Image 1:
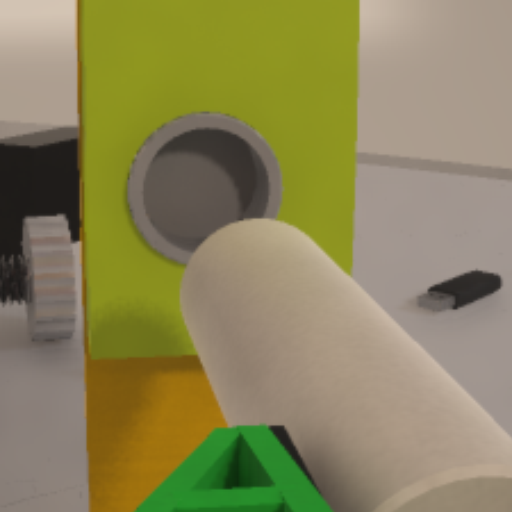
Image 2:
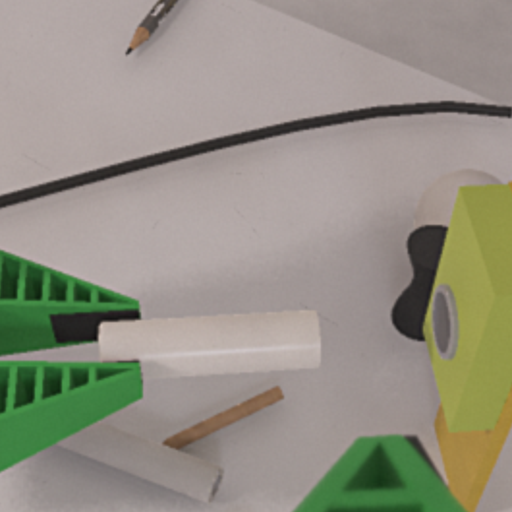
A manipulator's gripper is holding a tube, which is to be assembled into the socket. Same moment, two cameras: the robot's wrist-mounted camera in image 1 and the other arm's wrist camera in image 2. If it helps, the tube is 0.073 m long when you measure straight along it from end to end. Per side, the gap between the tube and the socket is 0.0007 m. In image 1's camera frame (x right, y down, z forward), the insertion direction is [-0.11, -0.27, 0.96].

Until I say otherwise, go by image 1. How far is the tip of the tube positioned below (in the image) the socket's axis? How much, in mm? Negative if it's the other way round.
+5.0
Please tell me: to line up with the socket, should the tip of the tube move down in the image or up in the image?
up
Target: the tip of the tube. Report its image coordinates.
(256, 293)
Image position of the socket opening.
(206, 191)
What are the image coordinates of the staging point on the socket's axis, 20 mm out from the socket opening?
(226, 217)
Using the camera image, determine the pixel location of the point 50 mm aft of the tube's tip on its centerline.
(367, 458)
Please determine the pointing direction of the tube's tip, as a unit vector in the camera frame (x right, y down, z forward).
[-0.11, -0.27, 0.96]
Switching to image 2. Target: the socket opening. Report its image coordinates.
(441, 322)
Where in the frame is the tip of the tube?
(316, 338)
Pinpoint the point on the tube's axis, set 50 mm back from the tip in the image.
(171, 347)
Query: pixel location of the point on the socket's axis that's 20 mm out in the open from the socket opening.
(384, 325)
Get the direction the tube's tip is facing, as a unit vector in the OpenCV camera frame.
[0.99, -0.06, 0.10]
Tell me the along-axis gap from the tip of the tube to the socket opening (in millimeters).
43.3 mm
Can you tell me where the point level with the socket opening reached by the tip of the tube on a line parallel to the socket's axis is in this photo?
(438, 331)
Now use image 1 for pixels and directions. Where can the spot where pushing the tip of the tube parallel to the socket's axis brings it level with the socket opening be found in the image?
(206, 221)
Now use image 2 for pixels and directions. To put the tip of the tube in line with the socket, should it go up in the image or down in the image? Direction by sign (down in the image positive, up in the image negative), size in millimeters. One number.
-3.0
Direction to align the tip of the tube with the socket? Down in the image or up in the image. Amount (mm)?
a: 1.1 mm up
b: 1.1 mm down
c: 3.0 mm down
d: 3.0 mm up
d
